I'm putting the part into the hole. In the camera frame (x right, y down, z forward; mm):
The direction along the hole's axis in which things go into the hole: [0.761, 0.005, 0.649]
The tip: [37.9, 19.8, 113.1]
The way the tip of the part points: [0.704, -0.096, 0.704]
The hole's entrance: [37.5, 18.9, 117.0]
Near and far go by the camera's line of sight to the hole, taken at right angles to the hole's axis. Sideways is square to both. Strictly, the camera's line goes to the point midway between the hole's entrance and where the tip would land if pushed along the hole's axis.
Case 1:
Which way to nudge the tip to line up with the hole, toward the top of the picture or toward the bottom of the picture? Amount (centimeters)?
0.2 cm up
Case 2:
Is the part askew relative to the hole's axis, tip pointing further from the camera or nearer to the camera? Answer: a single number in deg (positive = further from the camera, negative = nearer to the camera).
3
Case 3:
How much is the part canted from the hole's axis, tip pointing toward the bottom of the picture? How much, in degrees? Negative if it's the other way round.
-7
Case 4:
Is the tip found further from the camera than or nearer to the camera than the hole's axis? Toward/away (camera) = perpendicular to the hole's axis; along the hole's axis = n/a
nearer
